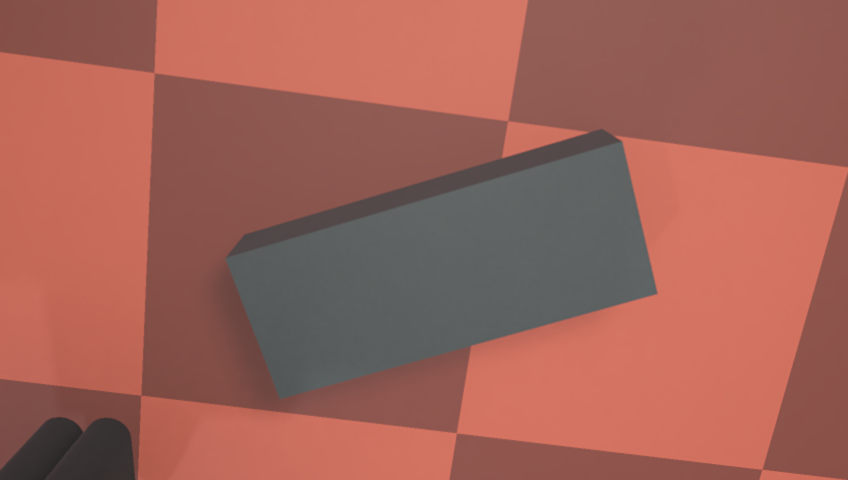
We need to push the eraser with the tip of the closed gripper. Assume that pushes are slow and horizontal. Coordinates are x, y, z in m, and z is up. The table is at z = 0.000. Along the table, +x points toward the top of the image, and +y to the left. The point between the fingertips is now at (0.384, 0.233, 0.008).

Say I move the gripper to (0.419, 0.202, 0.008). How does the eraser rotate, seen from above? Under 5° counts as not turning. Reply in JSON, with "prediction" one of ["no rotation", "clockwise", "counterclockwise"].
{"prediction": "clockwise"}
